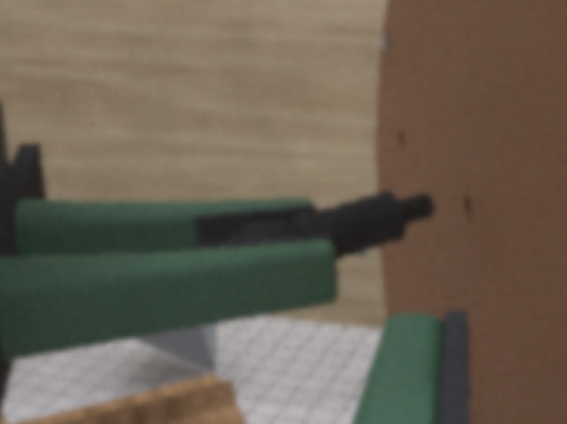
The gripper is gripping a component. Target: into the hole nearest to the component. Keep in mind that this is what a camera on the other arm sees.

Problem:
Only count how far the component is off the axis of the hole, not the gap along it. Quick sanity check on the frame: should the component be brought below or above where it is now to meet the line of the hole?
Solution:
Below
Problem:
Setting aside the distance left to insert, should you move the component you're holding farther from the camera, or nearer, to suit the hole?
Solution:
Nearer
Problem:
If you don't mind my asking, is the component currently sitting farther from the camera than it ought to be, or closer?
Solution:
farther
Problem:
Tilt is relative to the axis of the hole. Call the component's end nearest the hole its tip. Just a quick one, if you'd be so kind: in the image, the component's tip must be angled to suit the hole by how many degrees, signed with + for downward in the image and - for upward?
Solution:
+10°
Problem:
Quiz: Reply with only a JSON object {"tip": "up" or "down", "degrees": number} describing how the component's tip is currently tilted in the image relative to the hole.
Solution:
{"tip": "up", "degrees": 10}
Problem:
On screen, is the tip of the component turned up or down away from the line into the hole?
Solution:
up
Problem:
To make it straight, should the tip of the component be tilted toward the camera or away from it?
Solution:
The tip should be tilted 18° toward the camera.
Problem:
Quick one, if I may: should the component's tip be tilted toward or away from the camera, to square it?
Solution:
Toward
